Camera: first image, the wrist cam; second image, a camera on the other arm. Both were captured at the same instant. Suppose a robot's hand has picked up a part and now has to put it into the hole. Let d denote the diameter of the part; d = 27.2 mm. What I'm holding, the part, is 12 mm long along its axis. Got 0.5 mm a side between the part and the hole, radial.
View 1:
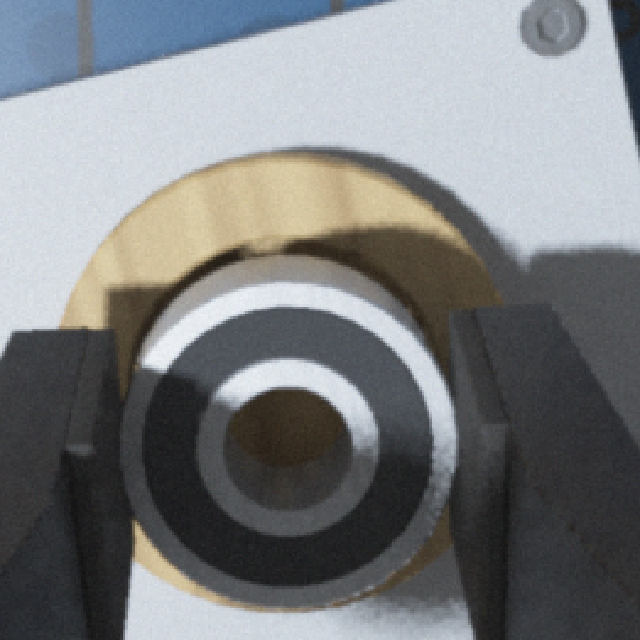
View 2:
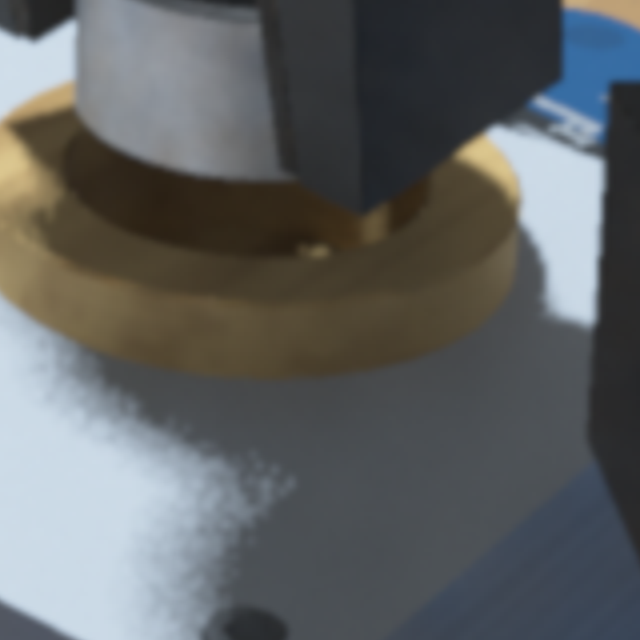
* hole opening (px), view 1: [285, 393]
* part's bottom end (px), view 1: [285, 410]
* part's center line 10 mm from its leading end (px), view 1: [287, 440]
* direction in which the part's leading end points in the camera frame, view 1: [-0.01, -0.20, 0.98]
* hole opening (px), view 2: [245, 169]
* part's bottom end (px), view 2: [249, 99]
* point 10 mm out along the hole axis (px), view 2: [253, 51]
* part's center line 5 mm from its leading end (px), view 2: [253, 40]
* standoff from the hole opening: 6.0 mm
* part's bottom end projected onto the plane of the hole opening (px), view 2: [245, 169]
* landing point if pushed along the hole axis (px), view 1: [285, 393]

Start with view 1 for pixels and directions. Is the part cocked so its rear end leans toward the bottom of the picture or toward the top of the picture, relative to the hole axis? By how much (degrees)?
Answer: 0°
